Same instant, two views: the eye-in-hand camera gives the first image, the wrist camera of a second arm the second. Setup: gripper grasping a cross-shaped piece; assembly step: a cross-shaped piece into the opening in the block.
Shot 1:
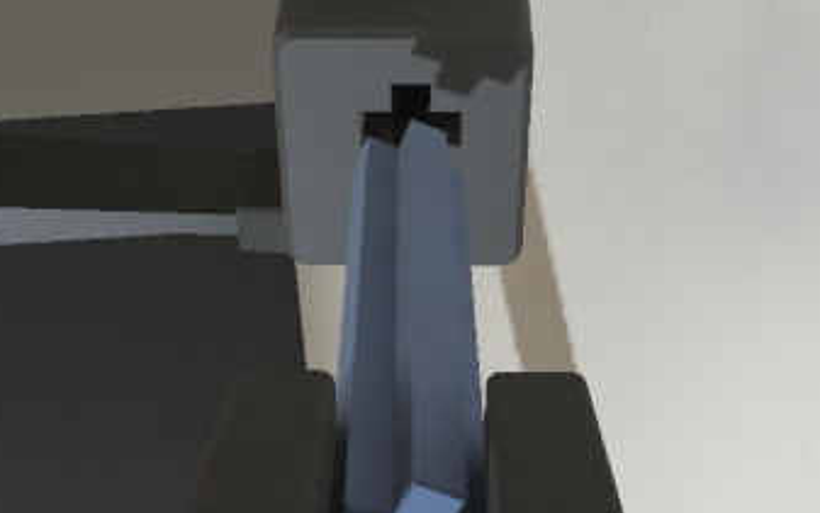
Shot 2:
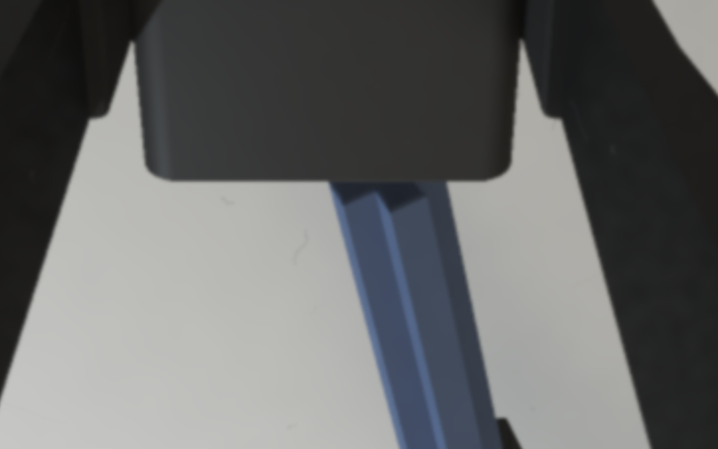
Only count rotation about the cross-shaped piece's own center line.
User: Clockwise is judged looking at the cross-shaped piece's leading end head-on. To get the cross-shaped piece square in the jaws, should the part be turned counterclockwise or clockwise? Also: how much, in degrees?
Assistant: clockwise, 22 deg

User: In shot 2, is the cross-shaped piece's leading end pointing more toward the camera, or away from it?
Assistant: toward

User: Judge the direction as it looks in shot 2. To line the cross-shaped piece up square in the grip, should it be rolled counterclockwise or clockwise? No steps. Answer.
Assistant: clockwise

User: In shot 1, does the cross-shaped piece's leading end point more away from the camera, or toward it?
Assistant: away
